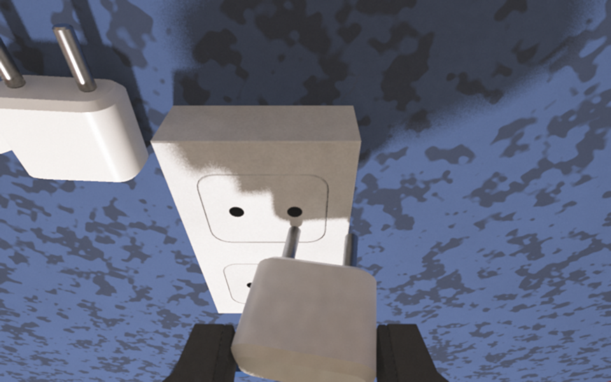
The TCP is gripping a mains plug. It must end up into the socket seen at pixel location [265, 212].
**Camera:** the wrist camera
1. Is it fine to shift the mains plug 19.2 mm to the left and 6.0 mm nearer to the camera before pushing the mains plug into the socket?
Not yet. Tilt the mains plug's tail end 9° to the right, pivoting on its tip. Then make that move, and push it straight in.

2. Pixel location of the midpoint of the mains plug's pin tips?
(323, 232)

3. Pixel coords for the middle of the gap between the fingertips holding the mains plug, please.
(305, 333)

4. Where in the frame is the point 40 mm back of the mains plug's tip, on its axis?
(302, 359)

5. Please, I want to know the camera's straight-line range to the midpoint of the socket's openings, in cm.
10.5 cm

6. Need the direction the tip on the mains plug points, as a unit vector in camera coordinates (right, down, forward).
[0.16, -0.67, 0.72]

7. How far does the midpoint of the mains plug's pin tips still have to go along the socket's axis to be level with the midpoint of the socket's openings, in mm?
3.2 mm

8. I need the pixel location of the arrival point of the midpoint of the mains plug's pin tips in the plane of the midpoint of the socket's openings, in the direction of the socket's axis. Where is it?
(322, 225)
